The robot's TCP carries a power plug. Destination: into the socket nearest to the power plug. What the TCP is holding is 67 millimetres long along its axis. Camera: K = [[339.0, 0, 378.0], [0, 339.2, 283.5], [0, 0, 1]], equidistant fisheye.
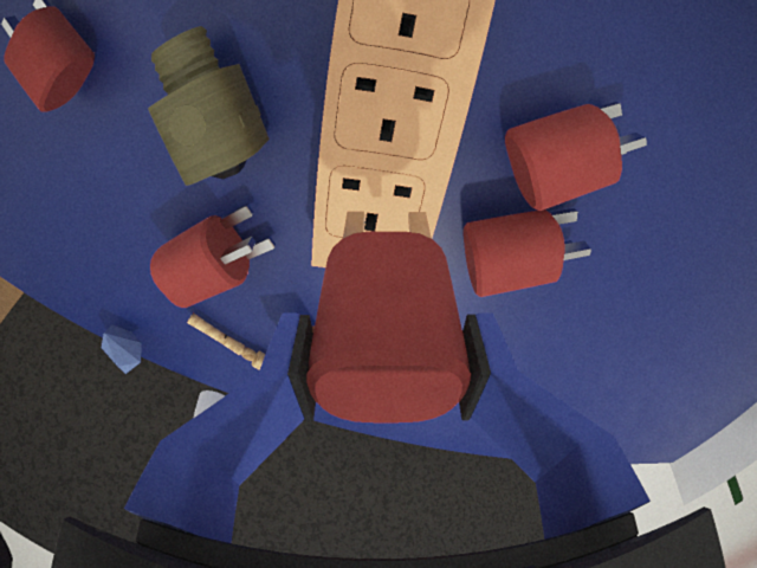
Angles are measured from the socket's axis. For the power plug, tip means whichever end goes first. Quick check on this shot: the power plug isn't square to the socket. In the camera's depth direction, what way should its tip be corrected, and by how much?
Away from the camera, 2.1°
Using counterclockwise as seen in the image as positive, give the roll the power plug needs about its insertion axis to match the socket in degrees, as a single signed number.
-9.2
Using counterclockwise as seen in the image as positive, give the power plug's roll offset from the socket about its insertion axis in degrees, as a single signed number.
9.2
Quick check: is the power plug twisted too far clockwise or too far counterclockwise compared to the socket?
counterclockwise
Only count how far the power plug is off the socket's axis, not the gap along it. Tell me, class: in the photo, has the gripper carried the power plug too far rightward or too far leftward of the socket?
It has carried it too far rightward.
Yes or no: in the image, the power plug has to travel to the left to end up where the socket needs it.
Yes
